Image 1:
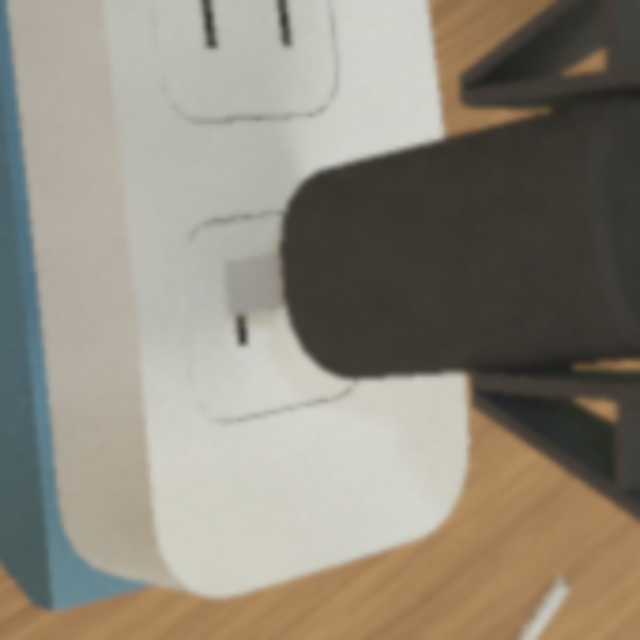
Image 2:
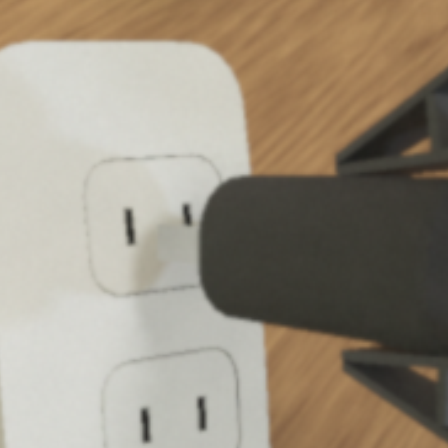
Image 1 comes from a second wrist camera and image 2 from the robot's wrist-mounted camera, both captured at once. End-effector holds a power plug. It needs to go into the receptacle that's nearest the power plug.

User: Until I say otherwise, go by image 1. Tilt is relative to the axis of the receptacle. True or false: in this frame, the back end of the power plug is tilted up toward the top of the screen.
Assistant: True

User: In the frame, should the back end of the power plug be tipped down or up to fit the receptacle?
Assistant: down

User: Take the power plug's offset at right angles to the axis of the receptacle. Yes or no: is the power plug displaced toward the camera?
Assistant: Yes

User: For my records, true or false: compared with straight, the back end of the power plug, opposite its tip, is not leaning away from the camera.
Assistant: True

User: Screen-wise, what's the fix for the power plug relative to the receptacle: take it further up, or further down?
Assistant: Take it further down on the screen.

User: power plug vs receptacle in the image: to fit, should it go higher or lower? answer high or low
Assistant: low

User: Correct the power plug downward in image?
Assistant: Yes

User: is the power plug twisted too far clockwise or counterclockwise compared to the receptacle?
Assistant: clockwise
